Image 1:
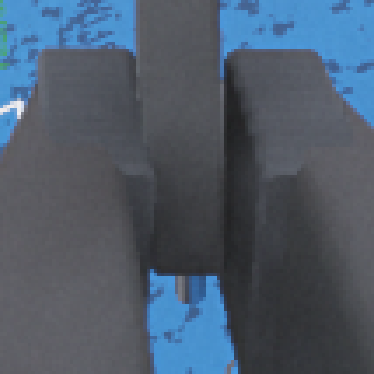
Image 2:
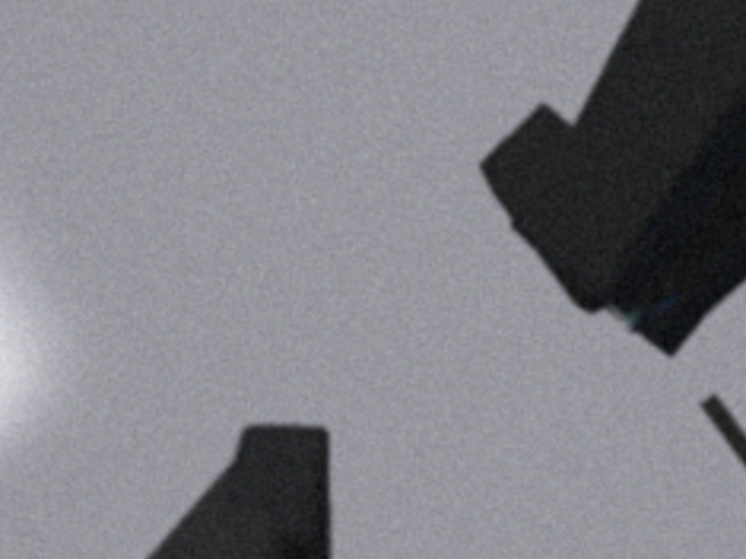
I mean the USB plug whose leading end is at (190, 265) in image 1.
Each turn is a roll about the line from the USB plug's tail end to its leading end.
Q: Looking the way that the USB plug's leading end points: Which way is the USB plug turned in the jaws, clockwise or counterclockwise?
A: Clockwise
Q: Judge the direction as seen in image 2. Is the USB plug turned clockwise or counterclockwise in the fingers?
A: Counterclockwise
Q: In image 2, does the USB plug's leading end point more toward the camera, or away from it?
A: Toward
